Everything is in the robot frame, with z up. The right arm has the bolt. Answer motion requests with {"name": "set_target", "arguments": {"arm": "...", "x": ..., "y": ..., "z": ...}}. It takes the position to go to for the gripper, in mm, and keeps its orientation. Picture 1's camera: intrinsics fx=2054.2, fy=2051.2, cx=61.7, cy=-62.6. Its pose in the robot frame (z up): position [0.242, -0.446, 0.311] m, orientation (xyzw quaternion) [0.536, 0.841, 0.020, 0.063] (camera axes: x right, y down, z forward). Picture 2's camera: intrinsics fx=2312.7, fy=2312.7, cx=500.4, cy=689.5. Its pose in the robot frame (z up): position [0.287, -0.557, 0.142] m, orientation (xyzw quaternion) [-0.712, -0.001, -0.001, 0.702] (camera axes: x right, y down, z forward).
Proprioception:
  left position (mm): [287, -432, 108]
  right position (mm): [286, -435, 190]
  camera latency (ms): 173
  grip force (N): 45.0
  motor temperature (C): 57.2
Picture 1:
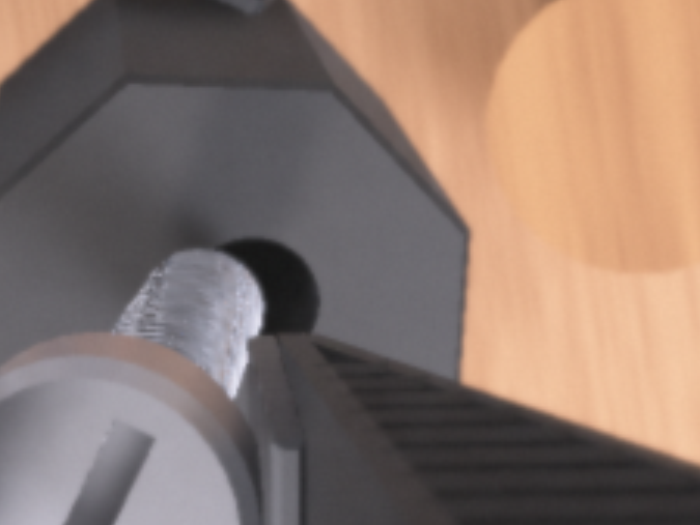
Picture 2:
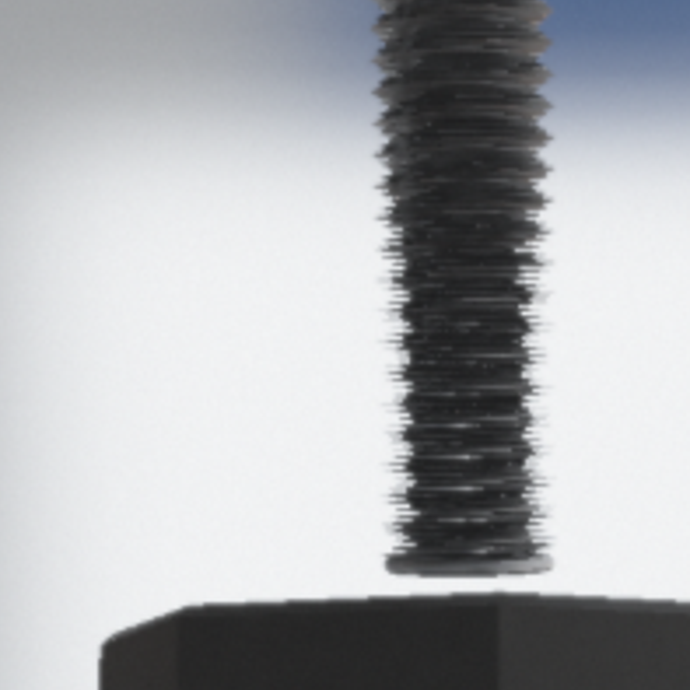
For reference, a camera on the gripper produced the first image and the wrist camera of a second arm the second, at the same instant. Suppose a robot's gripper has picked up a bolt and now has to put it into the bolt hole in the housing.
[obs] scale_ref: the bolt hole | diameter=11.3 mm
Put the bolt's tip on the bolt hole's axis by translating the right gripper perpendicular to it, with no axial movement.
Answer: {"name": "set_target", "arguments": {"arm": "right", "x": 285, "y": -431, "z": 190}}
